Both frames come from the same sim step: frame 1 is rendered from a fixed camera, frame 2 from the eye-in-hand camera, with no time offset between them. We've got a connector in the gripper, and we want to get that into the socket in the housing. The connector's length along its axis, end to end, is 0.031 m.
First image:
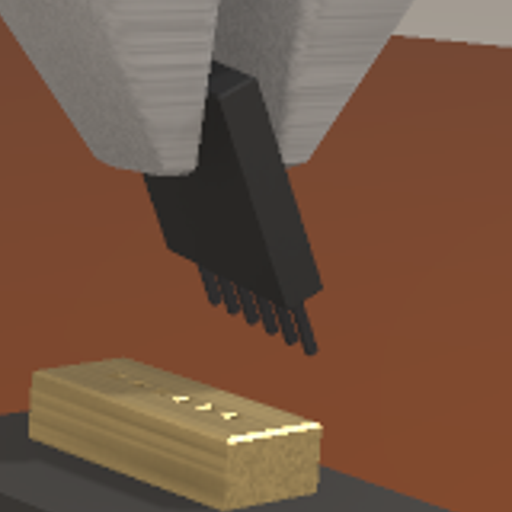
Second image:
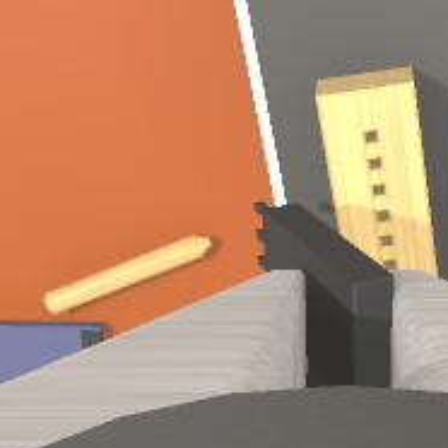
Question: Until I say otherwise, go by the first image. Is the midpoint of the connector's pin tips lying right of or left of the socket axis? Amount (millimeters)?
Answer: right, 8.3 mm
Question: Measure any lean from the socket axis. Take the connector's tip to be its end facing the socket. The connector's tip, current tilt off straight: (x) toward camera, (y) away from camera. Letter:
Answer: y
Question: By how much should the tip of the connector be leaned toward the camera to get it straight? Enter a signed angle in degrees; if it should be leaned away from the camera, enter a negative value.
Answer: 19°
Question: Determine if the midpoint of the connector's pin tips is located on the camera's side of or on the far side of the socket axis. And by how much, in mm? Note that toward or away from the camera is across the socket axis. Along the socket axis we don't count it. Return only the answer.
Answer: far side, 14.6 mm
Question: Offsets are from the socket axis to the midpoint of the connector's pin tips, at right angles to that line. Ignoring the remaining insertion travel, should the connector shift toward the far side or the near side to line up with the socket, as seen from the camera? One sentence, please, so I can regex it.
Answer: It should shift toward the near side.
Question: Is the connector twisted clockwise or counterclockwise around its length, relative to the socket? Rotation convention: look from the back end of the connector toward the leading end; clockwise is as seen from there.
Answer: clockwise
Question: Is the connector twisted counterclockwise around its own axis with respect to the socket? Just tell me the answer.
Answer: no
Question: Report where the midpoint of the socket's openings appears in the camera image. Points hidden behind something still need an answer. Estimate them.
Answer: (174, 395)
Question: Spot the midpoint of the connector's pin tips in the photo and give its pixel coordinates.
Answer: (263, 327)
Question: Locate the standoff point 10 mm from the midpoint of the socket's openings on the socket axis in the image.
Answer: (181, 295)
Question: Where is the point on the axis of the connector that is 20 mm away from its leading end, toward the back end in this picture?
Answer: (208, 160)
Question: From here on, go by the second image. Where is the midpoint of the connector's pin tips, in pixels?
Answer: (262, 272)
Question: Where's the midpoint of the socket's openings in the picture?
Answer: (381, 203)
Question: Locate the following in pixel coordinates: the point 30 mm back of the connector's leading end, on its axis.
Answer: (368, 374)
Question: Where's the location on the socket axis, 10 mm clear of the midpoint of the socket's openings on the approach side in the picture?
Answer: (382, 237)
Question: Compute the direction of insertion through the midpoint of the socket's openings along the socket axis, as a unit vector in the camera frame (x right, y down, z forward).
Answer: [0.01, -0.50, 0.87]
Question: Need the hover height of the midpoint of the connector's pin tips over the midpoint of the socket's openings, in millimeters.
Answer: 3.9 mm
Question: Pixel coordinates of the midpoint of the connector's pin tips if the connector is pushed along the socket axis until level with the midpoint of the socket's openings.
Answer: (264, 258)
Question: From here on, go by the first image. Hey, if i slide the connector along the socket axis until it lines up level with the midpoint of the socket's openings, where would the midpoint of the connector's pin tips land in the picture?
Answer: (260, 364)
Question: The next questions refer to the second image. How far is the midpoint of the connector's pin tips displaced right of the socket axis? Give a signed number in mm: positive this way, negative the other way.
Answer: -14.2
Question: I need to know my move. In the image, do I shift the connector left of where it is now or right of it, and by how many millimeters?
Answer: Right of it, 14.2 mm
